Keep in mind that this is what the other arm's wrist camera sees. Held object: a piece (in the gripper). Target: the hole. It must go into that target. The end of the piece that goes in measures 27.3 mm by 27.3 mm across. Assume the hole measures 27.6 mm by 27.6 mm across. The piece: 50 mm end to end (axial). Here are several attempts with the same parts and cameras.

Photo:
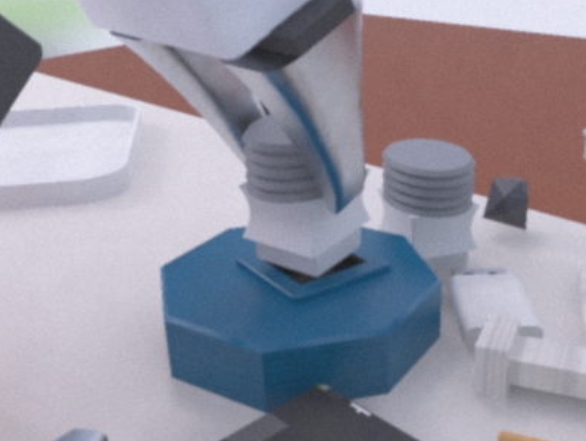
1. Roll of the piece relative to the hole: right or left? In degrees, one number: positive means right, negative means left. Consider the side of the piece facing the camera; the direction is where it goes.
+19
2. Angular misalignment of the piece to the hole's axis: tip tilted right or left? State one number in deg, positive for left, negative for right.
0
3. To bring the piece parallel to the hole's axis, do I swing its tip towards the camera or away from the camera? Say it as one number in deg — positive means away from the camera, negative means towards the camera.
-2
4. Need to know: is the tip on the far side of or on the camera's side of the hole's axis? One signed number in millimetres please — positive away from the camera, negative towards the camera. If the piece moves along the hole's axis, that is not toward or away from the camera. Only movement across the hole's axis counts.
-2.0
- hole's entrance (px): (311, 259)
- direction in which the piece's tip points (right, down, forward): [0.04, 0.89, 0.44]

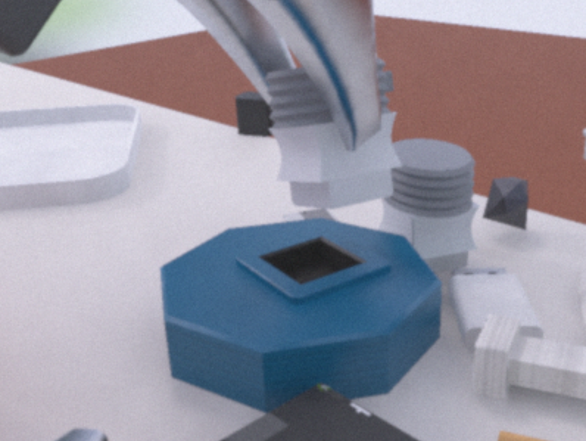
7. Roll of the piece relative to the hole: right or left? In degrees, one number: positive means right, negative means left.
-1
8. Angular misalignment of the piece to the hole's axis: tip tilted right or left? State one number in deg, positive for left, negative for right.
-6
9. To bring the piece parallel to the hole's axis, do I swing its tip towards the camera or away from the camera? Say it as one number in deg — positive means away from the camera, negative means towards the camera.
+14
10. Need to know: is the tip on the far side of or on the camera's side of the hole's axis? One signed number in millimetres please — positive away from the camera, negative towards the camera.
+9.6
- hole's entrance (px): (311, 259)
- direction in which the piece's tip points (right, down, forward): [0.13, 0.98, 0.18]

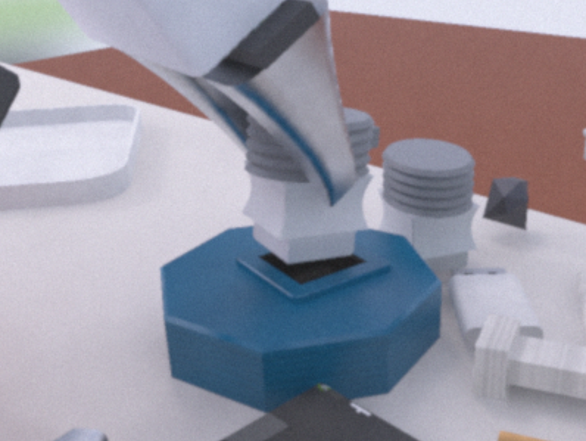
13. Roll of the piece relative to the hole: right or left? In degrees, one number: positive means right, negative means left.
-5
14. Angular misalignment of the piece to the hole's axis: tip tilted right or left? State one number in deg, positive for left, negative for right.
+6
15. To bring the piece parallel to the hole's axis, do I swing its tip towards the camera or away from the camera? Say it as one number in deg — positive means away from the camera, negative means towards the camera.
+4
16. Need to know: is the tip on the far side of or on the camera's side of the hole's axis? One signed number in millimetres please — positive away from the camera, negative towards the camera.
+0.6
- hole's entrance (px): (311, 259)
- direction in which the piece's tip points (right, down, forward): [-0.08, 0.94, 0.33]

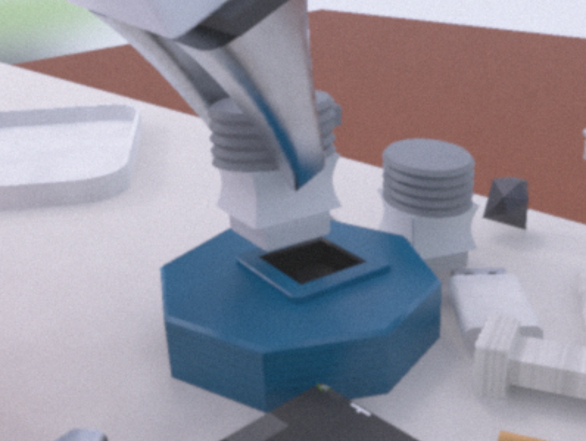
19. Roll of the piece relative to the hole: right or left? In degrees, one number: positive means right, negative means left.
-2
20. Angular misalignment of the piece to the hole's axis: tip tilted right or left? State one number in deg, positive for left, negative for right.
0
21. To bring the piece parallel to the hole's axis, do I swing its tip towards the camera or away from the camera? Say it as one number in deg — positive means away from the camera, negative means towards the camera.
+2
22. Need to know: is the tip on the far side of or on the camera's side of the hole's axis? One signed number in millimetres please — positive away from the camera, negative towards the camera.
+6.3
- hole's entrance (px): (311, 259)
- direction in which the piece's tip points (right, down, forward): [0.04, 0.92, 0.38]

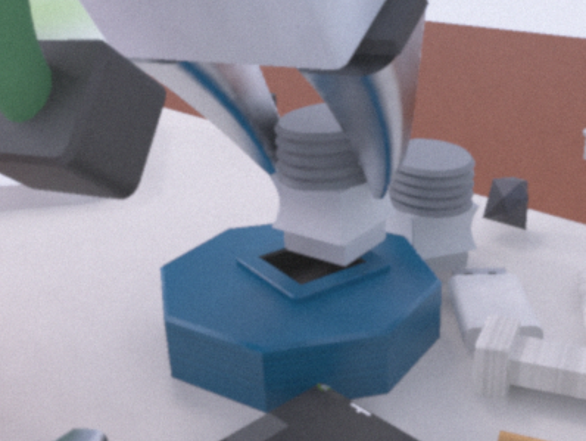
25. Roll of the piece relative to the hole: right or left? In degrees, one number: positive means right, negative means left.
+19
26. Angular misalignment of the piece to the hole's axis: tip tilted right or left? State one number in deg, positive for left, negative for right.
0
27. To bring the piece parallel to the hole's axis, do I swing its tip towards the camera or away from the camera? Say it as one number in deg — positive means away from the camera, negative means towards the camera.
0
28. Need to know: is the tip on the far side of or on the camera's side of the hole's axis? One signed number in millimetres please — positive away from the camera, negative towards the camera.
+5.4
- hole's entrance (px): (311, 259)
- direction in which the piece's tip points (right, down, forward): [0.03, 0.91, 0.41]

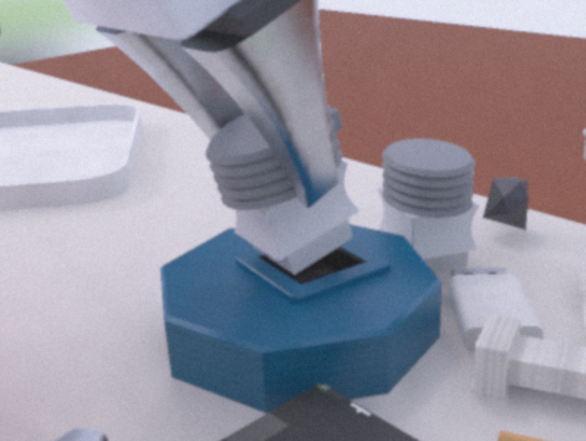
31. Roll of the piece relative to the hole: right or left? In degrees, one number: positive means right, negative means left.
0
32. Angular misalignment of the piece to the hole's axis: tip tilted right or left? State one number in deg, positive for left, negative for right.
-12
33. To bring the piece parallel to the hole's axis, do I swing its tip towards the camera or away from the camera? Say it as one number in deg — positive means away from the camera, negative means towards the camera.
-8
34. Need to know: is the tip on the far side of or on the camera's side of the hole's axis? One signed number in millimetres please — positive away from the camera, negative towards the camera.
+2.5
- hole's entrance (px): (311, 259)
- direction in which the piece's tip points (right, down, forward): [0.23, 0.81, 0.53]
